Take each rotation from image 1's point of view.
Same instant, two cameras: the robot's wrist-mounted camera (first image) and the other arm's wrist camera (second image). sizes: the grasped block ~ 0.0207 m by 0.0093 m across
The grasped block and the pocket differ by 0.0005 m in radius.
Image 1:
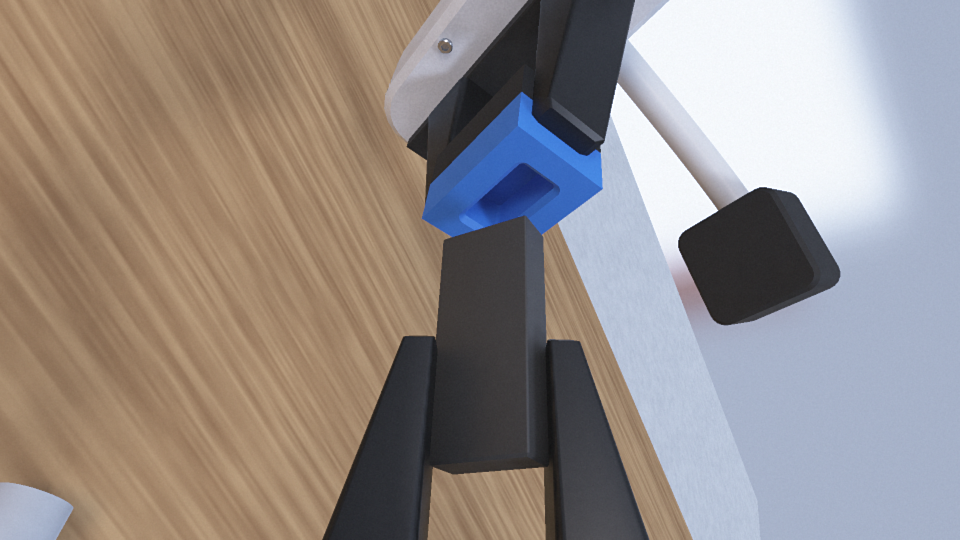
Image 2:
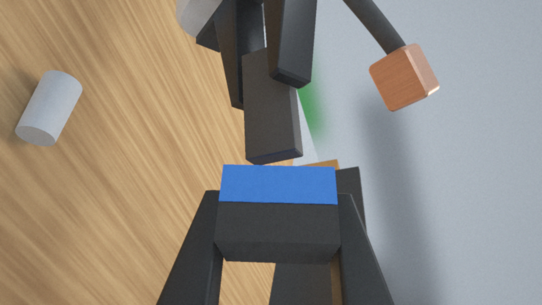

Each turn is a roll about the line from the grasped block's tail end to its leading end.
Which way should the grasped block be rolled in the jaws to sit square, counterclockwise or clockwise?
clockwise

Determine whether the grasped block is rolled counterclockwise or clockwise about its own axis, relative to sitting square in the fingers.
counterclockwise
